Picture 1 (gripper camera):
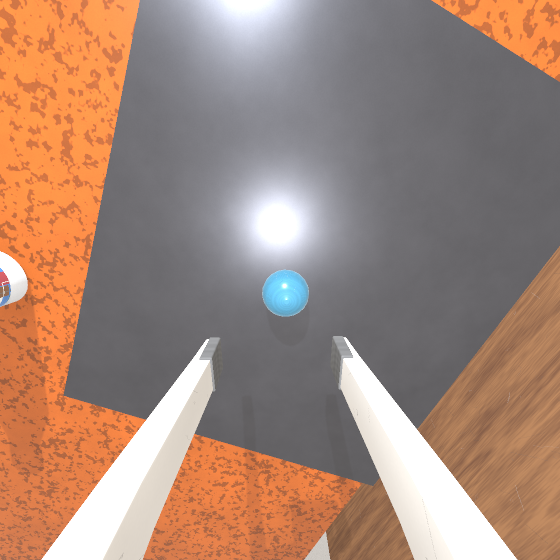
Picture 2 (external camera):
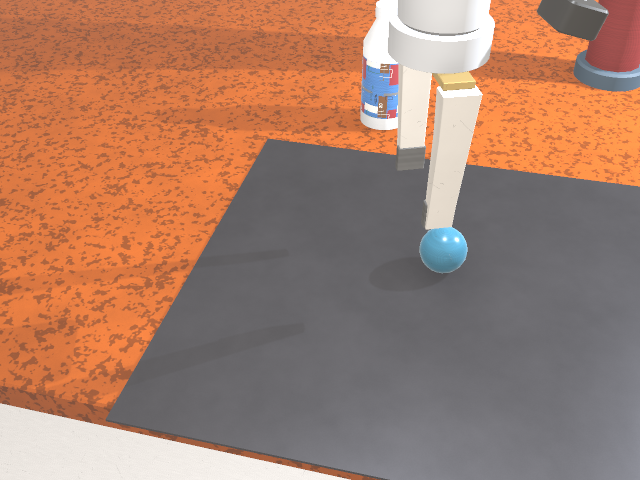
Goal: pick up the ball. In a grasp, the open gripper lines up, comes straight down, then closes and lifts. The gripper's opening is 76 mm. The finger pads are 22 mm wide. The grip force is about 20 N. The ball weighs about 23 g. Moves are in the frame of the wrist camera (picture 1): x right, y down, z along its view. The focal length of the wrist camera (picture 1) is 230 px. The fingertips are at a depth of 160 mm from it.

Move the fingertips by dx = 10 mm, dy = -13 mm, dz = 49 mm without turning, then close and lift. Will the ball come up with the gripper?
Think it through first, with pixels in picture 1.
Open fingertips: [246, 321] and [329, 320]
Their height above the table: 28 mm
Way in: clear.
The fingers overlap it by 9 mm from their tips.
They meet a corner or a slope.
That's too steep for friction to hold.
Answer: No.
